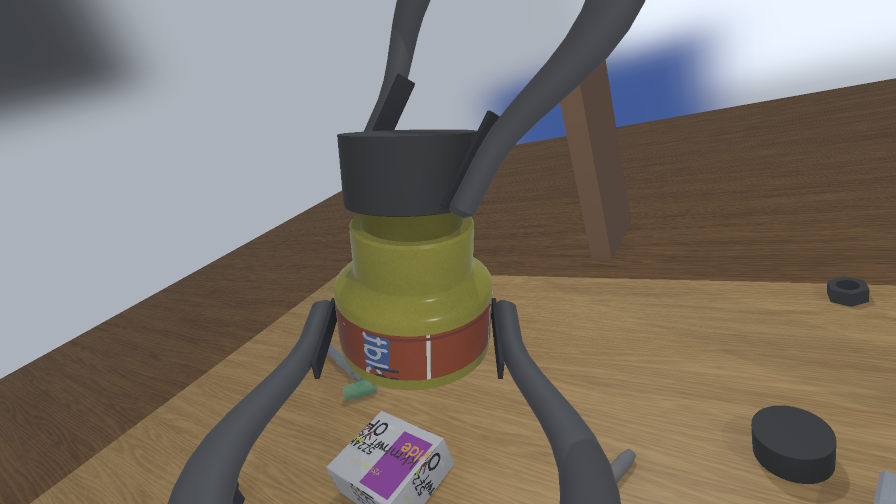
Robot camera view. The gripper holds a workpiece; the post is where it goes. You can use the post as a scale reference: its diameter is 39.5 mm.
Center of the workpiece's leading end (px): (411, 201)
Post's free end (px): (412, 220)
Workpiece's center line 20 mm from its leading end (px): (408, 138)
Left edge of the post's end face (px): (351, 221)
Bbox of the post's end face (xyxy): [351, 199, 471, 246]
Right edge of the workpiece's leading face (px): (477, 199)
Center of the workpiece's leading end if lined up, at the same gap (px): (411, 207)

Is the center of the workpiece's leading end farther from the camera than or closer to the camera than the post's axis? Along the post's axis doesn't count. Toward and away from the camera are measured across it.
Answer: Farther

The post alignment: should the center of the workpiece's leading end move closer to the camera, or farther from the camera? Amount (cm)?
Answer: Closer, 0.5 cm

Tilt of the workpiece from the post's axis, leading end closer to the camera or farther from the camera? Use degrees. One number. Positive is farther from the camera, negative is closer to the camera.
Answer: -9.0

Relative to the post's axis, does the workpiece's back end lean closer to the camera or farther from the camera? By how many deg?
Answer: Farther, 9.0 degrees
